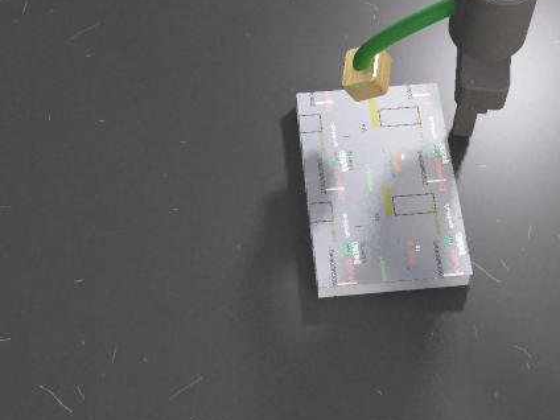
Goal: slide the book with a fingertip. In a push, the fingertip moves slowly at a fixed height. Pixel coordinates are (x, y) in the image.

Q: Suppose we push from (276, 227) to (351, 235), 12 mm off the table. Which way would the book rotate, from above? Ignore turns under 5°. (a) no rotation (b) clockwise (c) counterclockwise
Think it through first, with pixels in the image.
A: In the image, it goes mostly right.
The center of mass is at (379, 185).
The push's line passes below the center of mass.
Pushing right, below the center of mass, turns it counterclockwise.
Answer: c
